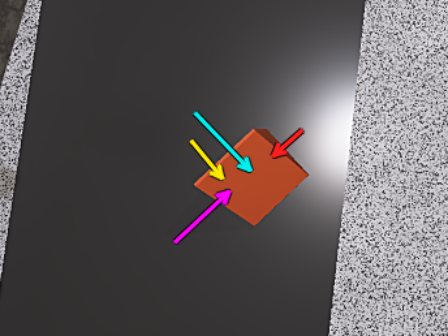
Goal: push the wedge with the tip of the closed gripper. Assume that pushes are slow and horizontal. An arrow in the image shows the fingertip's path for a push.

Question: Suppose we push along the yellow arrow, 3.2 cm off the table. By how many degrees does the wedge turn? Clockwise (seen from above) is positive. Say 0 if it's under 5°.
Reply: -22
